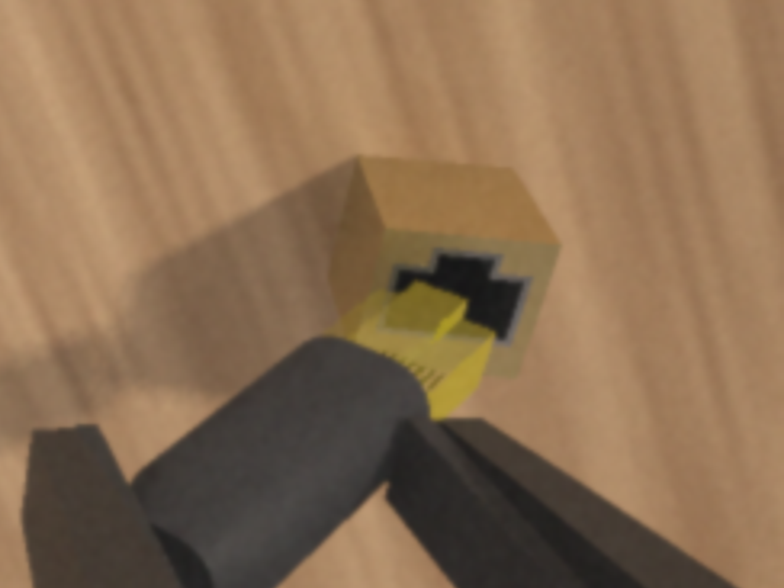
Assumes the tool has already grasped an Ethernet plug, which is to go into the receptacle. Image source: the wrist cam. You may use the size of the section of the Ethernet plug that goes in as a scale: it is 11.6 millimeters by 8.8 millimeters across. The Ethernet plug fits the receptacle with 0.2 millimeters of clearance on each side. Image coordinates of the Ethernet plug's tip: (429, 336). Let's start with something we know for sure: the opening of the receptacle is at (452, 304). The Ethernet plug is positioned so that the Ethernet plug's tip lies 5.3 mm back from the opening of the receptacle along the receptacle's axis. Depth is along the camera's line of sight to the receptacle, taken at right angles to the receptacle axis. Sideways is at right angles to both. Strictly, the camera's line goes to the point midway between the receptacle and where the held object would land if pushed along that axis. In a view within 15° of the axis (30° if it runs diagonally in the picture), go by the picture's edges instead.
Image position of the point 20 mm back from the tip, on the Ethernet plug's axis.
(331, 420)

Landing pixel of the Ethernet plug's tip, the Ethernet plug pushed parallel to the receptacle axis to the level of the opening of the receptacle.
(419, 310)

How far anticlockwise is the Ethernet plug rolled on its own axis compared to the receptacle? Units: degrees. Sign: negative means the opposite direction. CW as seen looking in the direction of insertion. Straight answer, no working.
0

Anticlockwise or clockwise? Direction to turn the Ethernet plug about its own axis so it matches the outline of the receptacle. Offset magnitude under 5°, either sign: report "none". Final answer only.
none

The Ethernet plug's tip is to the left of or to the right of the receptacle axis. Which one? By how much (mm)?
3 mm left

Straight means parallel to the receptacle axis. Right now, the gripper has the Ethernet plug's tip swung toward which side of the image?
Right

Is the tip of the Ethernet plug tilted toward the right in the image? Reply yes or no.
yes
